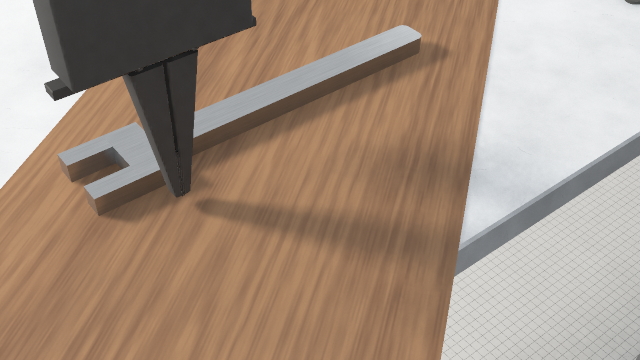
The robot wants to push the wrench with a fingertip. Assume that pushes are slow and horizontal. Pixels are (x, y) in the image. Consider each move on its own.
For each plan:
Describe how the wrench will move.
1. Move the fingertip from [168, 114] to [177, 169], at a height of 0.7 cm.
It slides, and turns counterclockwise by about 15° (seen from above).
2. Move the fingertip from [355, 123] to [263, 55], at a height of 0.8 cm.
It slides, and turns counterclockwise by about 25° (seen from above).
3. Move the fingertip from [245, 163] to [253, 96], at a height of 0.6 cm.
It slides along with almost no turn.
